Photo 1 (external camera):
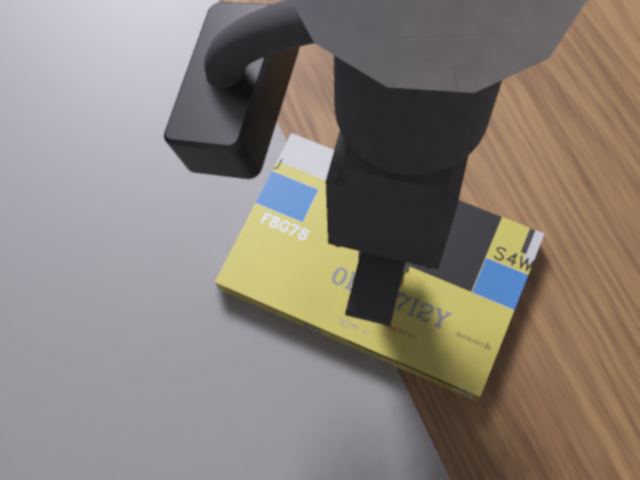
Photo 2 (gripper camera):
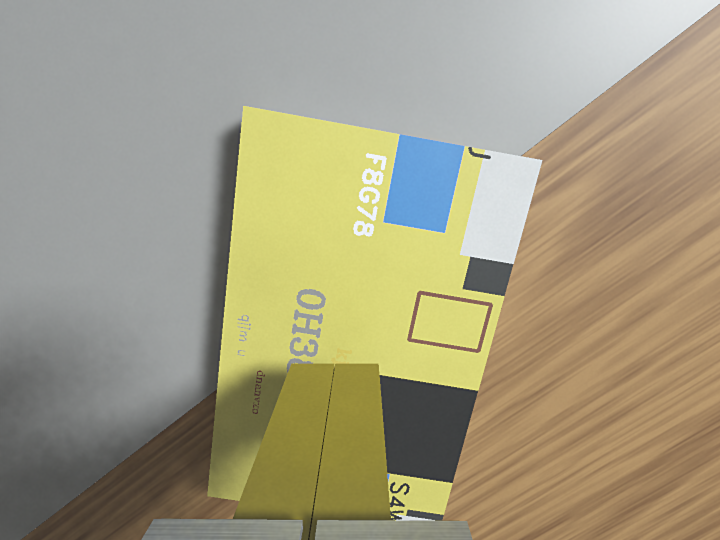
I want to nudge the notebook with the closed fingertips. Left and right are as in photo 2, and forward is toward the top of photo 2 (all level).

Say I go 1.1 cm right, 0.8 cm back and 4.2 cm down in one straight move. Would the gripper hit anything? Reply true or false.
true
